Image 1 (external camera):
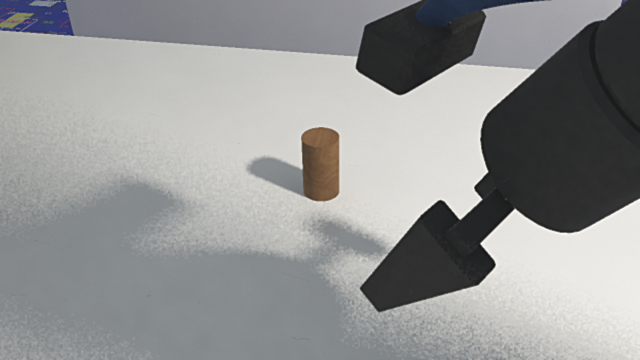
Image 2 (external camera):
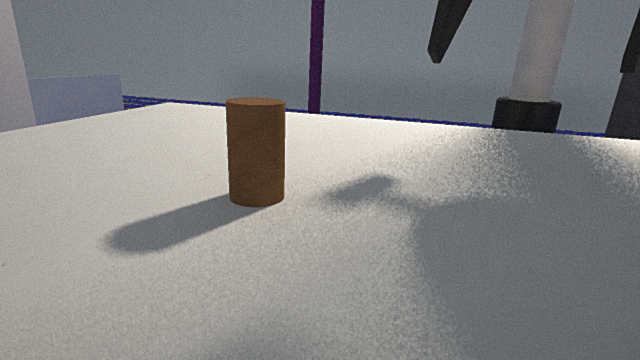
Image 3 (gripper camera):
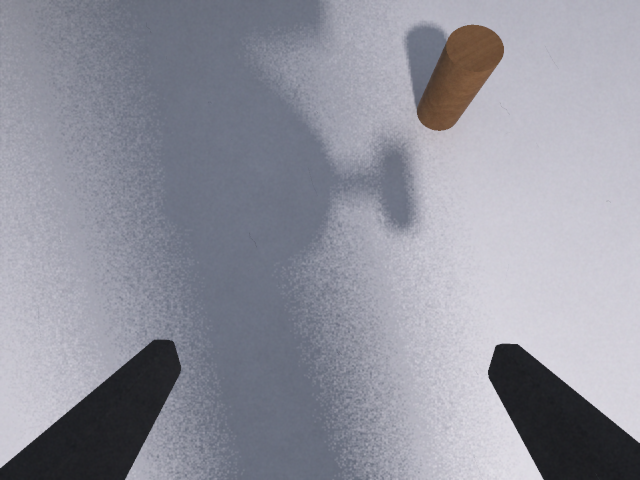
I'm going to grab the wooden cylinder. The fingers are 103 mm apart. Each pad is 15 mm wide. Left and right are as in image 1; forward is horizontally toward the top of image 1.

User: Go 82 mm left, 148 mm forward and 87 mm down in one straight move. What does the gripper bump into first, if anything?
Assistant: The table
